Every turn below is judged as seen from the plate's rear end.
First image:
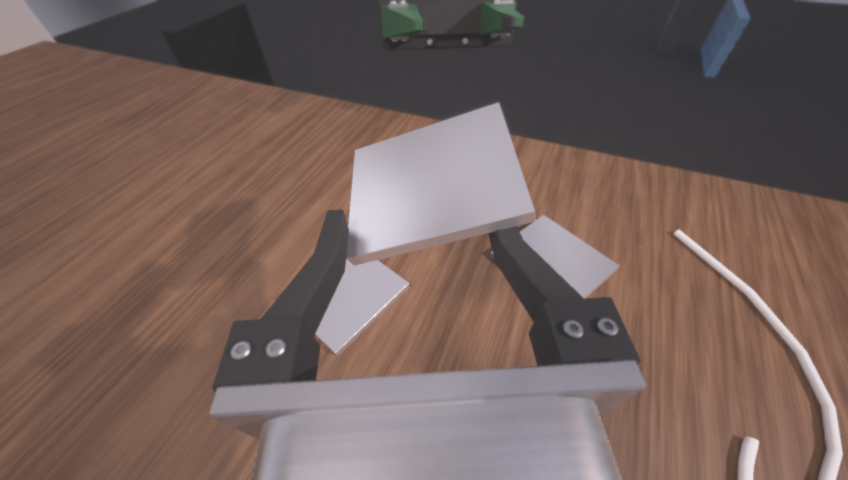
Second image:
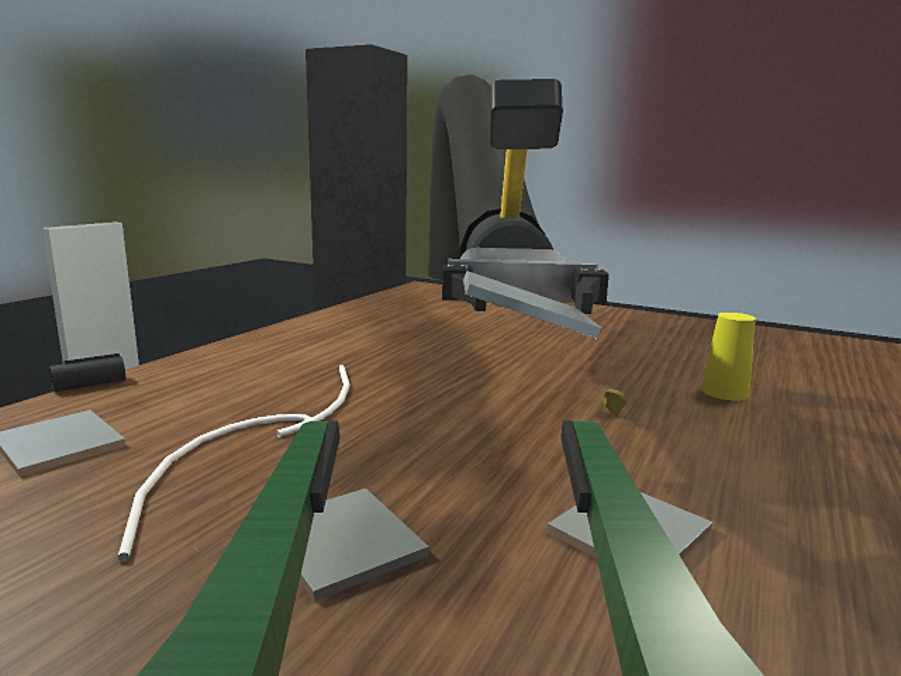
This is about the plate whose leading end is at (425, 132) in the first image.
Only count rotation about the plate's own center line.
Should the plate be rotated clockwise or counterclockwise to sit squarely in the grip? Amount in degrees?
17° clockwise
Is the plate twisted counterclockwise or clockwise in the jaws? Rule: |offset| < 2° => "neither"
counterclockwise
